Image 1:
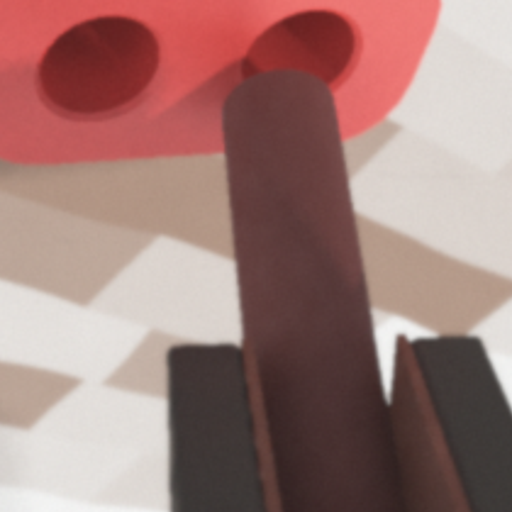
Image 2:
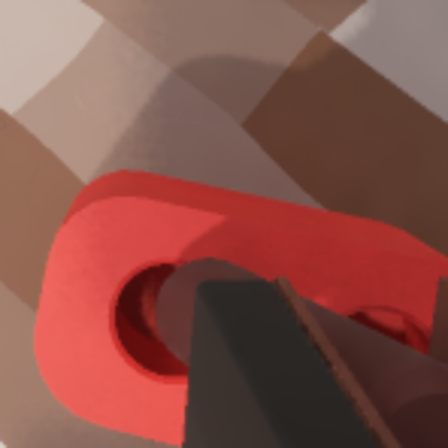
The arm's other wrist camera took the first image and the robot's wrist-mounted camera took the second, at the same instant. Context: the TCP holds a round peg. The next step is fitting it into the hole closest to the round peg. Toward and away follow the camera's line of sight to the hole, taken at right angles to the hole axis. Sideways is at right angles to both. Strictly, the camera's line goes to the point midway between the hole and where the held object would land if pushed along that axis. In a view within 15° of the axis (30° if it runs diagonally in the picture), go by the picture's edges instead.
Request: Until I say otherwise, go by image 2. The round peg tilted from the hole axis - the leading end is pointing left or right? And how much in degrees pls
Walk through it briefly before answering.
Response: Leading end at (206, 311)
30 mm back along its center line: (311, 377)
If it were straight, that would be at (224, 374)
The difference has a component of 88.1 px right
At about 12.67 px/mm, that's 88.1 / 12.67 = 7.0 mm
Its rear end leans asin(7.0 / 30) = 13° that way, so its leading end points left
Answer: 13° left

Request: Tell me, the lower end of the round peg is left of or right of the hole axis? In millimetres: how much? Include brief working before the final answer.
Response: Leading end at (206, 311), hole at (171, 321)
Gap along the axis ≈ 3.2 mm
Pushed straight in, it lands at (205, 305)
Its miss has a component of 33.6 px right
Scale that way ≈ 9.65 px/mm
Offset = 33.6 / 9.65 = 3.5 mm
Answer: 3.5 mm right

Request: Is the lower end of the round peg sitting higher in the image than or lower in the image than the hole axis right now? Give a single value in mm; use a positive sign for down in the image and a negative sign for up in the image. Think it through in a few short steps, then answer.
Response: Leading end at (206, 311), hole at (171, 321)
Gap along the axis ≈ 3.2 mm
Pushed straight in, it lands at (205, 305)
Its miss has a component of 16.8 px up in the image
Scale that way ≈ 9.46 px/mm
Offset = 16.8 / 9.46 = 1.8 mm
Answer: -1.8

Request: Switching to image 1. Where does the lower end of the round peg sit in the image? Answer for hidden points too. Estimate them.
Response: (276, 102)

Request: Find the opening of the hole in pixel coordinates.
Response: (300, 62)

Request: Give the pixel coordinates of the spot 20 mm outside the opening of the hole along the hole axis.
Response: (372, 202)

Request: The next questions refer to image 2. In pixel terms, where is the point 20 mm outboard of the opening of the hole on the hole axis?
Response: (177, 360)

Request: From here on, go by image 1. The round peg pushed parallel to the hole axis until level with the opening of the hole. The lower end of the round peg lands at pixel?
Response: (266, 81)
